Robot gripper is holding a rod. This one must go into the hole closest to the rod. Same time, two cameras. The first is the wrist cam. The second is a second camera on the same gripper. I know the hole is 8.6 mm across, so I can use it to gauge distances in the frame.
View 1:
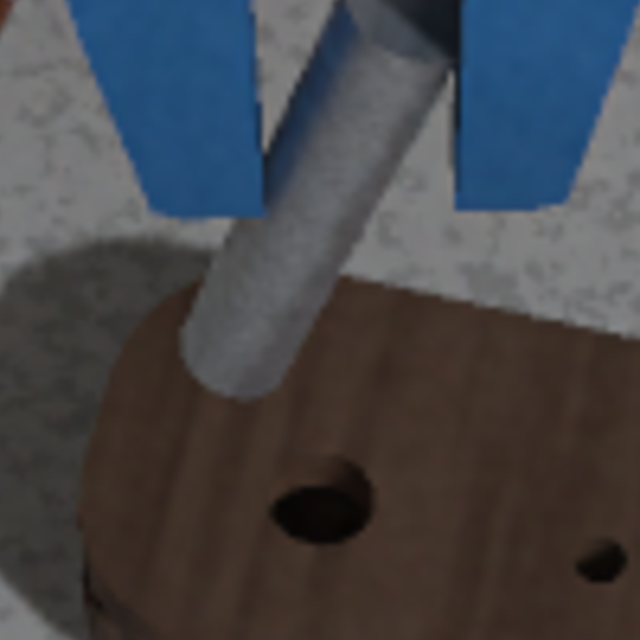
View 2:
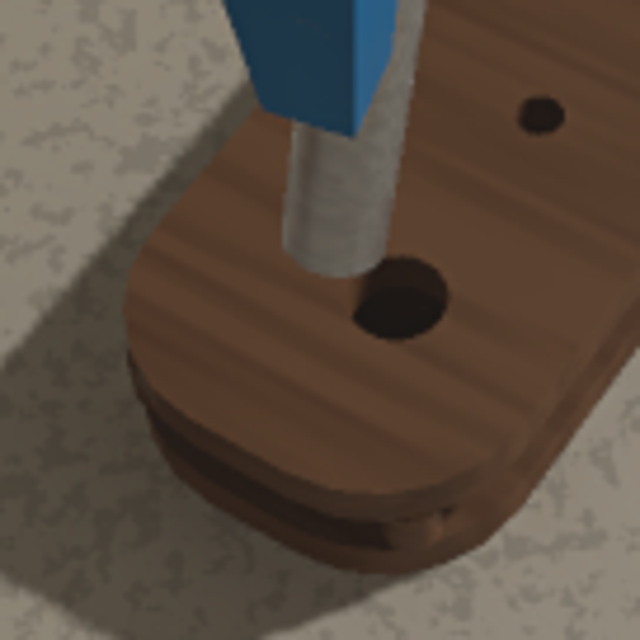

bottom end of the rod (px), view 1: (234, 349)
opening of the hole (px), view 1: (320, 498)
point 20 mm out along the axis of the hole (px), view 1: (337, 340)
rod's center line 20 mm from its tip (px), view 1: (316, 188)
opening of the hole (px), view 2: (397, 297)
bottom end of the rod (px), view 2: (333, 240)
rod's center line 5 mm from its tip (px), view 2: (340, 189)
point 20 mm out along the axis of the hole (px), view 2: (387, 142)
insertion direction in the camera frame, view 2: [0.06, 0.42, 0.91]
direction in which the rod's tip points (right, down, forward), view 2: [-0.11, 0.58, 0.80]
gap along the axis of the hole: 16.2 mm
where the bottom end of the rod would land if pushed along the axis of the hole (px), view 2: (346, 359)
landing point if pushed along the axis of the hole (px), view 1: (229, 477)
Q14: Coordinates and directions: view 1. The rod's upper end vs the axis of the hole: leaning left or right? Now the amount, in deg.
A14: 14 degrees right
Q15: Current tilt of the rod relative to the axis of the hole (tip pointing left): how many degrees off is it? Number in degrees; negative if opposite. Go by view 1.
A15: 14
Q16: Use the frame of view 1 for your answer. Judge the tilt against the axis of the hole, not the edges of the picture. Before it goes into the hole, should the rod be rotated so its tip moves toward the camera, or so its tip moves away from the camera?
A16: It should be rotated so its tip moves toward the camera.
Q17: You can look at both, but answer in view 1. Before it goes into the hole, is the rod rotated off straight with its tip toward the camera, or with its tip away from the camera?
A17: It's rotated with its tip away from the camera.
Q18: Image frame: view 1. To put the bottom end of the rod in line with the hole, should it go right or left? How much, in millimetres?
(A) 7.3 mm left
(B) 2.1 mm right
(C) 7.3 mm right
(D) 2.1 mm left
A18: C
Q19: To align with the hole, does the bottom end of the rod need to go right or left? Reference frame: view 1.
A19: right
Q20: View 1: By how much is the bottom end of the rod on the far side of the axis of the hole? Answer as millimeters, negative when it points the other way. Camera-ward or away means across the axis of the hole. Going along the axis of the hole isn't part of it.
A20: 1.4
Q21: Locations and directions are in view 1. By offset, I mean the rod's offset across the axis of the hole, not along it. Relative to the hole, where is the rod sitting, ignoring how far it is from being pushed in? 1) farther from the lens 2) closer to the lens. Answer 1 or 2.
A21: 1
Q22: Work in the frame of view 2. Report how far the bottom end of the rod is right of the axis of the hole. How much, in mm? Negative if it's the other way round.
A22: -4.7
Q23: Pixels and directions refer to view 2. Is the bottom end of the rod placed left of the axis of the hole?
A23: yes
